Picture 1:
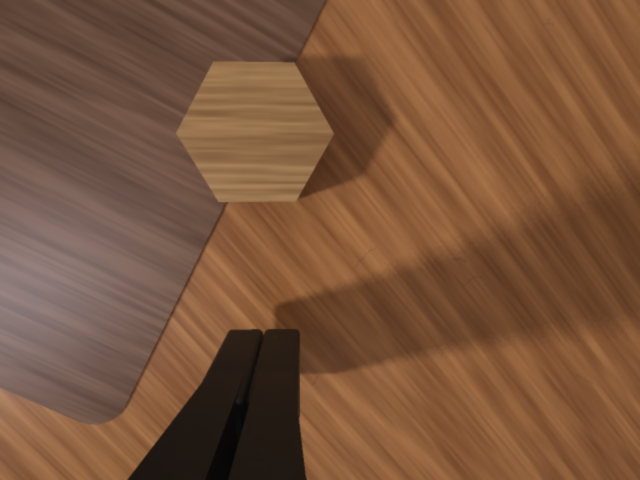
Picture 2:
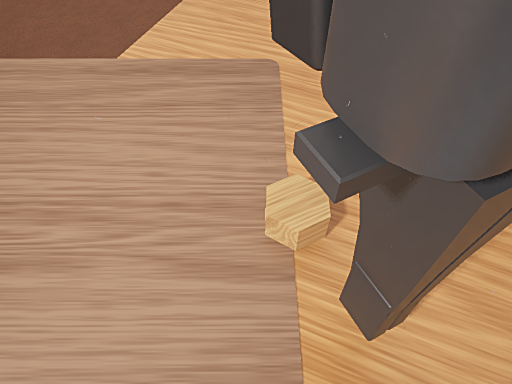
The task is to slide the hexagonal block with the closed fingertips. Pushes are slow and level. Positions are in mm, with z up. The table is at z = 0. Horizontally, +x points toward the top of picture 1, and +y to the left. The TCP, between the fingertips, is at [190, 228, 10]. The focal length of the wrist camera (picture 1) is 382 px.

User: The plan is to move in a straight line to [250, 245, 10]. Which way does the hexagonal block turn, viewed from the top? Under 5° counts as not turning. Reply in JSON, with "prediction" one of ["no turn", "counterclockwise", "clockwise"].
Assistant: {"prediction": "clockwise"}

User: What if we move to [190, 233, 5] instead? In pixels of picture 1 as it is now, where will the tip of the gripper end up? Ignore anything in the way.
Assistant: [246, 359]

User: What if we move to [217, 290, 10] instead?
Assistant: [5, 270]

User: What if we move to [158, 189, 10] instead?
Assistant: [408, 473]
